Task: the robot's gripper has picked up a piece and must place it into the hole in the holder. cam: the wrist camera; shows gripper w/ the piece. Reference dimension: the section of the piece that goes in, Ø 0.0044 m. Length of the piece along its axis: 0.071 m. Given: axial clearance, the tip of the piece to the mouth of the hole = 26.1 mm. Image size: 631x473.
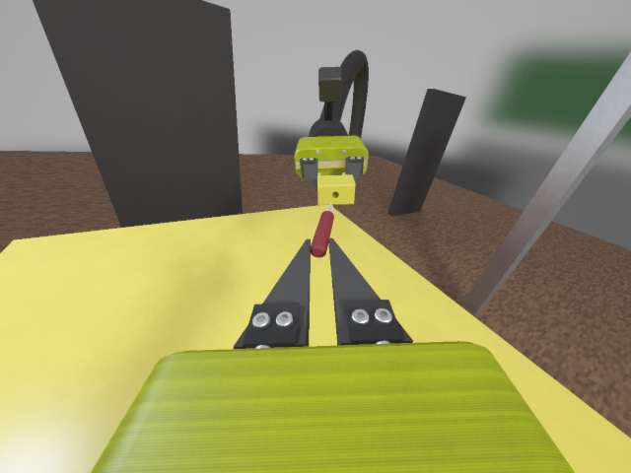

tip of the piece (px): [331, 203]
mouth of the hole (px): [335, 195]
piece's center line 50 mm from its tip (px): [322, 234]
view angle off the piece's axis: 24 deg
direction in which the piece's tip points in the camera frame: [0.16, -0.52, 0.84]

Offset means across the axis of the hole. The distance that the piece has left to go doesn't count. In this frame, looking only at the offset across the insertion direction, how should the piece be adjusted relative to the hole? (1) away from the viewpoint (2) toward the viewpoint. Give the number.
1

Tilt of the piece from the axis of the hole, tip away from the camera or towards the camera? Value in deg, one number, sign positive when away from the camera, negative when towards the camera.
6

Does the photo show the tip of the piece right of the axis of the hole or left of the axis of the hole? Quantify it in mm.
left, 4 mm

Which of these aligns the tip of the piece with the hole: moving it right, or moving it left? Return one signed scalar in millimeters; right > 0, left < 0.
4

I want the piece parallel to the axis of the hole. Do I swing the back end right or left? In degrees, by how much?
right, 9 deg

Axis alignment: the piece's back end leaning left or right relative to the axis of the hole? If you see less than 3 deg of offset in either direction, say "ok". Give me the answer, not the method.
left
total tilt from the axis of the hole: 10 deg
